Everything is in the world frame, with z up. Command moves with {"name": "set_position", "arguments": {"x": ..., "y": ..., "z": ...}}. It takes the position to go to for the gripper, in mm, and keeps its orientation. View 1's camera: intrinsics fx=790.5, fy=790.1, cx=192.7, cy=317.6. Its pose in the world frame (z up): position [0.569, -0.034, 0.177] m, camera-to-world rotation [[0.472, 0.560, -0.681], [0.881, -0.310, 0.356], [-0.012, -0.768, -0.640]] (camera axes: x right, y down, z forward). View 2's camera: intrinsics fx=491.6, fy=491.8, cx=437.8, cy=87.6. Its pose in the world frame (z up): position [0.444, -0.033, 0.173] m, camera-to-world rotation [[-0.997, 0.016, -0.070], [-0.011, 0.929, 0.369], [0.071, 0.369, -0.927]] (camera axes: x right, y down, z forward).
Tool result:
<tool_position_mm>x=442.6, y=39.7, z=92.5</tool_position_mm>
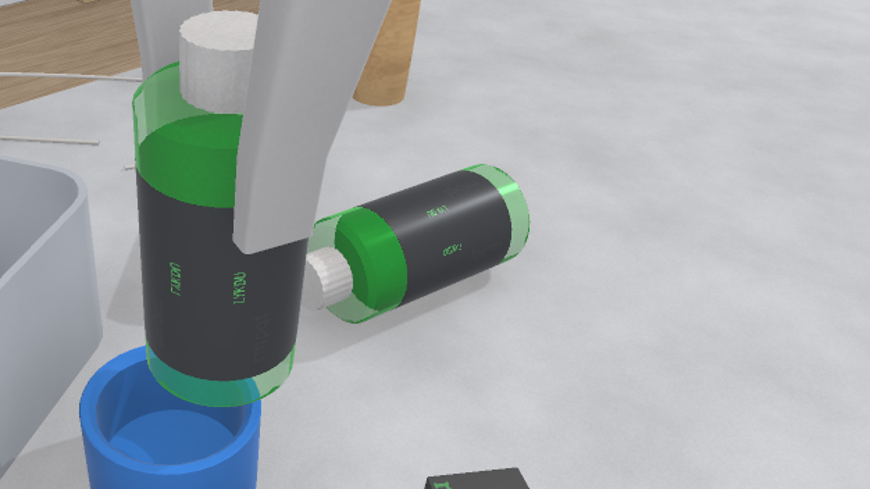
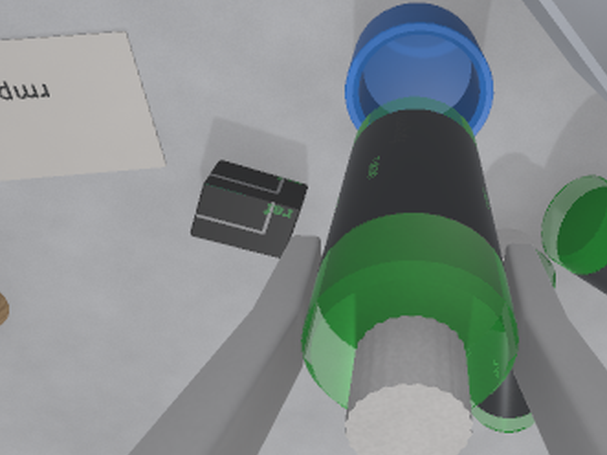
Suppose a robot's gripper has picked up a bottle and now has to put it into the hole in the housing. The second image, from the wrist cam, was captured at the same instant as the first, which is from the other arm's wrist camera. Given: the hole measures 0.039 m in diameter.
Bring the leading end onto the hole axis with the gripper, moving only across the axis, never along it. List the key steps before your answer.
Now at x=442.6, y=39.7, z=92.5
Move by x=-1.9, y=-13.6, z=0.0
x: 442.6 - 1.9 = 440.7
y: 39.7 - 13.6 = 26.1
z: 92.5 + 0.0 = 92.5
Final answer: {"name": "set_position", "arguments": {"x": 440.7, "y": 26.1, "z": 92.5}}

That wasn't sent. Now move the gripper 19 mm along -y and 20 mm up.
{"name": "set_position", "arguments": {"x": 442.6, "y": 20.7, "z": 112.5}}
